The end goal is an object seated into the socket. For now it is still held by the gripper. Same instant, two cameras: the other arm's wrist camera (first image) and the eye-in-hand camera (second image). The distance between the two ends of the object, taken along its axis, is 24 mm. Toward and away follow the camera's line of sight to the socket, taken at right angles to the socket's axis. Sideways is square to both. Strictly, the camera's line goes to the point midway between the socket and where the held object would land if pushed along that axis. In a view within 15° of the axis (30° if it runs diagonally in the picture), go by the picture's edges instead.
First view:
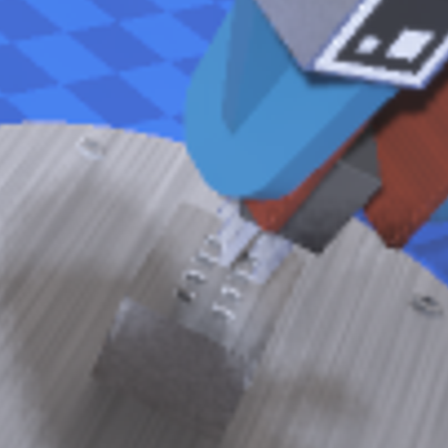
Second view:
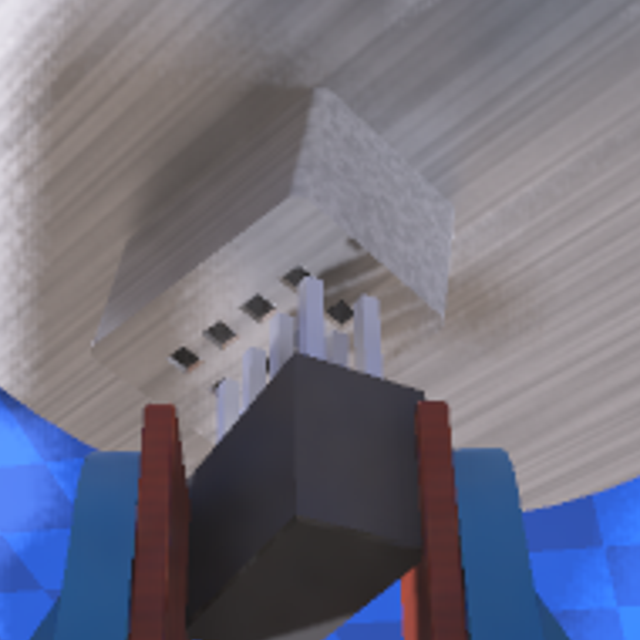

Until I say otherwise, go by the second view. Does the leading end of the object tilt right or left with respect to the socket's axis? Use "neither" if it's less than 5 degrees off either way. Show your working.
Leading end at (294,345)
20 mm back along its center line: (296,553)
If it were straight, that would be at (258,531)
The difference has a component of 42.2 px right
At about 13.18 px/mm, that's 42.2 / 13.18 = 3.2 mm
Its back end leans asin(3.2 / 20) = 9° that way, so its leading end points left
=> left
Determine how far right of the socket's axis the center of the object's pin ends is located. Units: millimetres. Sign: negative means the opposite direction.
3.0
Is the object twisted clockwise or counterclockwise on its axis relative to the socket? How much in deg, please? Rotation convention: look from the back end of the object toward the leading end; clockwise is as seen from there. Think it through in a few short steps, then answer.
Across its leading end, its midline runs from (259,334) to (328,355)
Matched to the socket, that would run from (265,328) to (322,361)
So it's rolled about 16° counterclockwise
=> 16 degrees counterclockwise
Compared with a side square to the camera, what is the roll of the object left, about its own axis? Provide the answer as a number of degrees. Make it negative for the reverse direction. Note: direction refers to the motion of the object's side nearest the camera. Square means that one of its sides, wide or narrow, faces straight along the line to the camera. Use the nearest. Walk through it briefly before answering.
Across its leading end, its midline runs from (259,334) to (328,355)
Square to the camera, that would run from (255,345) to (333,344)
So it's rolled about 28° right
=> -28
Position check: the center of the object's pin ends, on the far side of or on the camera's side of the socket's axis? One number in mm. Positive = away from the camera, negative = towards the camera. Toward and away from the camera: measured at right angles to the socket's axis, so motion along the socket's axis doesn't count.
-4.3
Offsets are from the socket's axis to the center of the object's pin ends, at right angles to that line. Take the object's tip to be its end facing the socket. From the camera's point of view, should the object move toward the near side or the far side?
Toward the far side.
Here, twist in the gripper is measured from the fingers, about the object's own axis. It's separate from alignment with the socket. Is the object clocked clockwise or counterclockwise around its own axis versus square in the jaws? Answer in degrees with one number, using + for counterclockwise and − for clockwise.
-28
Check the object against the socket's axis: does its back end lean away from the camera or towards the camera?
away
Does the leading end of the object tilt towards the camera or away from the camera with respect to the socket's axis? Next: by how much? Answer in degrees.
6 degrees towards
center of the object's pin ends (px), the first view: (238,235)
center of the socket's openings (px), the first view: (218,276)
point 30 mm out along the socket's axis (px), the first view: (299,102)
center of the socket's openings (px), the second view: (260,338)
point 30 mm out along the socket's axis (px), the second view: (199,618)
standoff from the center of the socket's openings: 4.2 mm
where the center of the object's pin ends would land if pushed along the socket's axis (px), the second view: (301,311)
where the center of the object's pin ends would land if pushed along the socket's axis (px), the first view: (227,258)
